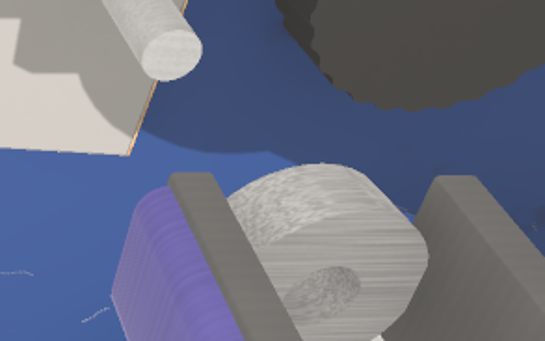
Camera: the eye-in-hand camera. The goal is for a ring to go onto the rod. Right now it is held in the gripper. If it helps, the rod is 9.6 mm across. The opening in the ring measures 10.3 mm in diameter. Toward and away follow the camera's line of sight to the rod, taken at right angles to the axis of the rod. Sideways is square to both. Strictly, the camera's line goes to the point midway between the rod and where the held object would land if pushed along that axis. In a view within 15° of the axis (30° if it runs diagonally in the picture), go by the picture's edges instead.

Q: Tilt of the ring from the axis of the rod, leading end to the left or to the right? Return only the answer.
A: left
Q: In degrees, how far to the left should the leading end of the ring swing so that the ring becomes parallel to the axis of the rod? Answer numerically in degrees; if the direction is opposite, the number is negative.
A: -4
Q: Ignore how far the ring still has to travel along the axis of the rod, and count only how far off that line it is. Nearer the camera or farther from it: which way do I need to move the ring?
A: Nearer the camera.
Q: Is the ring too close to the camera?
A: No.
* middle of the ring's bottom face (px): (279, 244)
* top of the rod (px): (171, 55)
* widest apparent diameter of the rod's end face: 63 px
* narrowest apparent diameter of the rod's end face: 47 px
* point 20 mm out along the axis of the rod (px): (219, 128)
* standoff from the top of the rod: 39.9 mm
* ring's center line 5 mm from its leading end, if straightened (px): (296, 270)
